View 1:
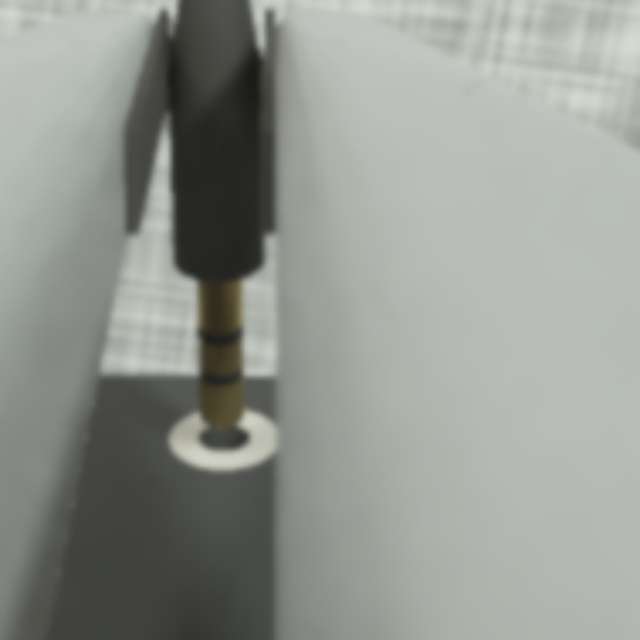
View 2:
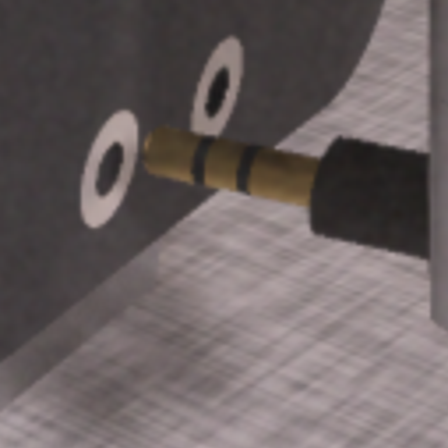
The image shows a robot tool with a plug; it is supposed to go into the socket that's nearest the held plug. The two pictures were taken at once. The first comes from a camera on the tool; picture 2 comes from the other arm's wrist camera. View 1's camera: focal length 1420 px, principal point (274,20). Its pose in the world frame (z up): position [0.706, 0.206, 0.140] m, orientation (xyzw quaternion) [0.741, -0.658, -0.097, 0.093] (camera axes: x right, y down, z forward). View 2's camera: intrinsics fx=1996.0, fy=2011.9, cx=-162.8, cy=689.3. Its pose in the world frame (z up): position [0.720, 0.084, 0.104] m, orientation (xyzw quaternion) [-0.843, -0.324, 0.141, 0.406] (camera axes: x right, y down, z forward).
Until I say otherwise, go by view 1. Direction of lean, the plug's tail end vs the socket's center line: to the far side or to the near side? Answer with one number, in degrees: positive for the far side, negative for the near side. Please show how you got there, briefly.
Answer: If it were straight, the plug would be seen about 59° from end-on
It's seen about 55° from end-on
Its tail end leans 59 - 55 = 4° to the near side, so its tip points to the far side
=> -4
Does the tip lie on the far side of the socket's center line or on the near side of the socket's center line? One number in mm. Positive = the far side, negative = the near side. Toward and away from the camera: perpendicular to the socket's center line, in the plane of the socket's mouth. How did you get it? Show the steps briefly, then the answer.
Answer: View 1: tip at (222,420), socket at (224,438)
View 2: tip at (150,148), socket at (109,169)
Let g be the gap along the axis, d the offset away from view 1's camera, and s the offset to the right in view 1
s ≈ -0.2 mm
In view 1 it looks 1.4 mm out along the axis: 0.85 g + 0.53 d = 1.4
In view 2 it looks -2.2 mm across the axis (down is positive): 0.87 d + 0.5 s = -2.2
Solving: g = 3.2 mm, d = -2.4 mm
=> -2.4
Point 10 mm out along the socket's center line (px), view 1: (223,324)
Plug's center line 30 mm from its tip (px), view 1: (215,57)
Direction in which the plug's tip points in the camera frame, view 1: [0.00, 0.94, 0.34]
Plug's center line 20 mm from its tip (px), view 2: (411,203)
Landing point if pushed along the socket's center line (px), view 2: (112,137)
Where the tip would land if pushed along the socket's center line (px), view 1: (222,455)
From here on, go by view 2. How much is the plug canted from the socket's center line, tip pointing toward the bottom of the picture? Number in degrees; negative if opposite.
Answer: 4
